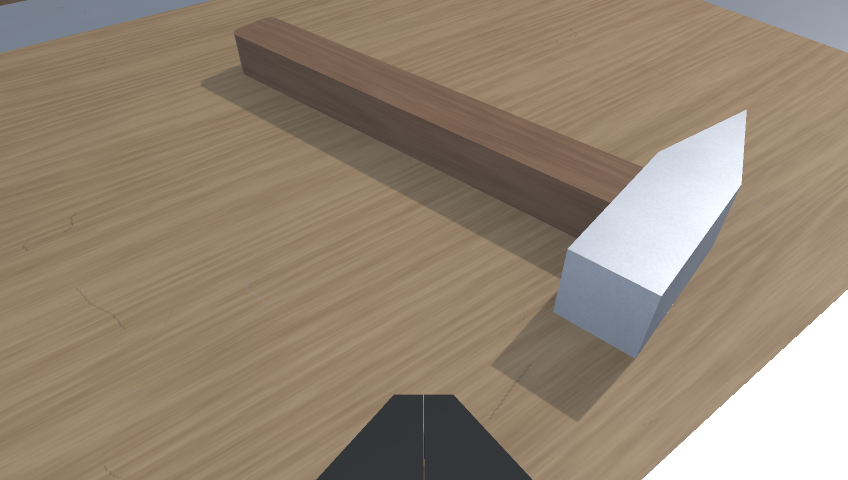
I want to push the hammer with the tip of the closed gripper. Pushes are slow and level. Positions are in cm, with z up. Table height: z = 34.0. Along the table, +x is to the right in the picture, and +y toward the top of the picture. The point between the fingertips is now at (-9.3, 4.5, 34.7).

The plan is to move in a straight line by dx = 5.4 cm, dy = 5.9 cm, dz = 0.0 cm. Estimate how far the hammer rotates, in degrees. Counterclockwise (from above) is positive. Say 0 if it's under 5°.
0
